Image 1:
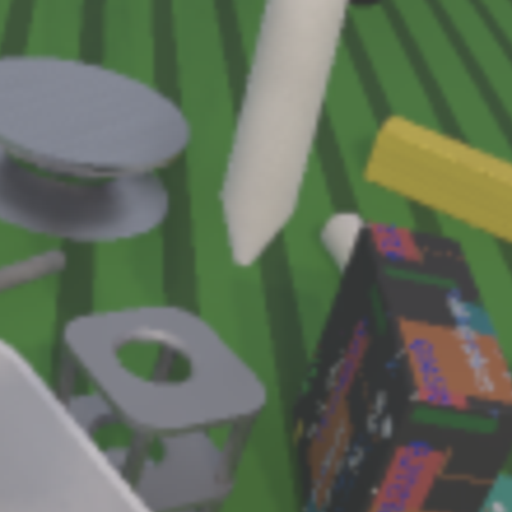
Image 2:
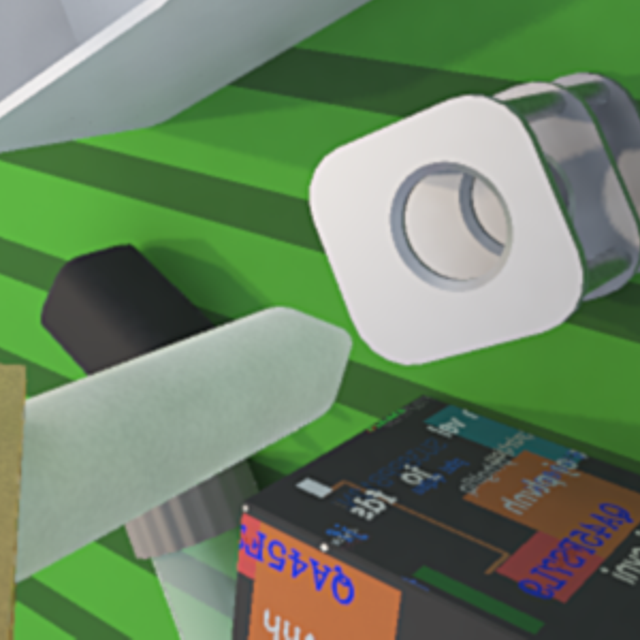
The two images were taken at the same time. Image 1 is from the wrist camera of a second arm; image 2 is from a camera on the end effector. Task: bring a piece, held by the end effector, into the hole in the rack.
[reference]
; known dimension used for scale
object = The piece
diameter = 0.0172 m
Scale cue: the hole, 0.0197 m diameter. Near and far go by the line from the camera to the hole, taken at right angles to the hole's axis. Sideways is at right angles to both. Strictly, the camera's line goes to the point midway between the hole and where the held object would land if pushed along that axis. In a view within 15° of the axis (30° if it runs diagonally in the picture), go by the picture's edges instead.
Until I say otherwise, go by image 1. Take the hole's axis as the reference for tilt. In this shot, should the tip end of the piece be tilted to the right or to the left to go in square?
It should be tilted to the left.
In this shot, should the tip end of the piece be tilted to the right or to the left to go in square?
It should be tilted to the left.
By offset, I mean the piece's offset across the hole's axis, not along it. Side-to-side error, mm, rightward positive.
13 mm
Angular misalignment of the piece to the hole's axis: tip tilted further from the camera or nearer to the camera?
Nearer
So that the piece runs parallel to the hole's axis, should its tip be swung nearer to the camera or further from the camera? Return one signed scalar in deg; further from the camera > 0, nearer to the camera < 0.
2
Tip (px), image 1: (242, 260)
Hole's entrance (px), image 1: (156, 356)
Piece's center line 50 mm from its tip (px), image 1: (291, 65)
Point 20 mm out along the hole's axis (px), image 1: (176, 290)
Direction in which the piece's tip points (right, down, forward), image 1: [-0.16, 0.91, 0.39]
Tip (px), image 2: (339, 341)
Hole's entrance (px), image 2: (449, 226)
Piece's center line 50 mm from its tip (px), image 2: (140, 432)
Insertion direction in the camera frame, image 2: [0.67, -0.13, 0.73]
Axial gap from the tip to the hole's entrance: 32 mm
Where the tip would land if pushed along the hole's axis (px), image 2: (435, 296)
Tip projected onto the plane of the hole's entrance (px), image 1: (207, 367)
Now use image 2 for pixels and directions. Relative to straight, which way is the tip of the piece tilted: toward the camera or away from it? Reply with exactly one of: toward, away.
away
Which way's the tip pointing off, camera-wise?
Away from the camera.
